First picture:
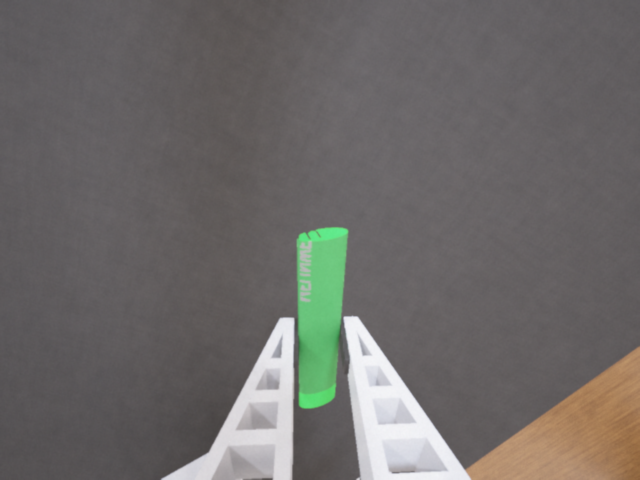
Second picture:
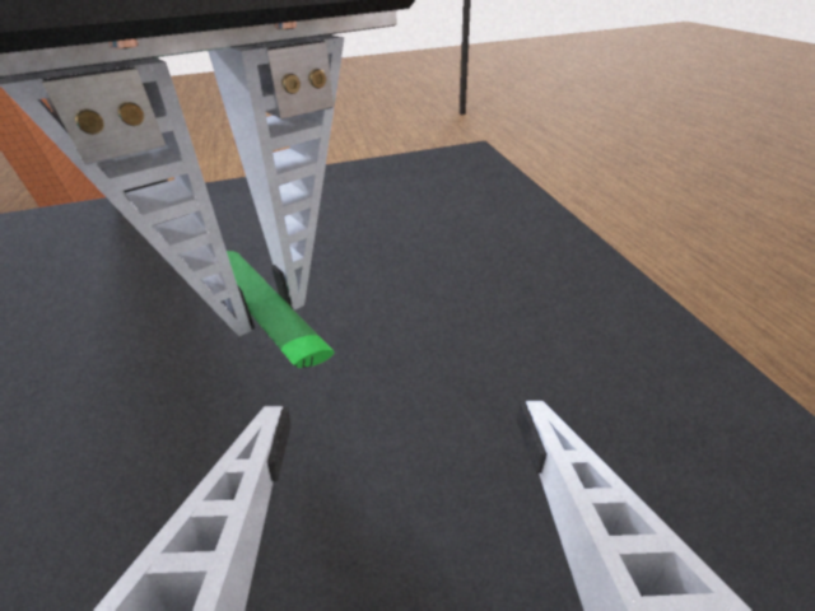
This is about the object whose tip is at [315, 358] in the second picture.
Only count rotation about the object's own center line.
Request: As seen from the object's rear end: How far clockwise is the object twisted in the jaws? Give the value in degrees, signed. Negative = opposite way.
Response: -16

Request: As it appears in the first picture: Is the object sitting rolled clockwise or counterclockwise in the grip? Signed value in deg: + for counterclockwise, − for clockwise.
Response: 16

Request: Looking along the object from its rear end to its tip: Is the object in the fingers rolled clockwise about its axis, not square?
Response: No

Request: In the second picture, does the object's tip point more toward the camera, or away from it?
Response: Toward
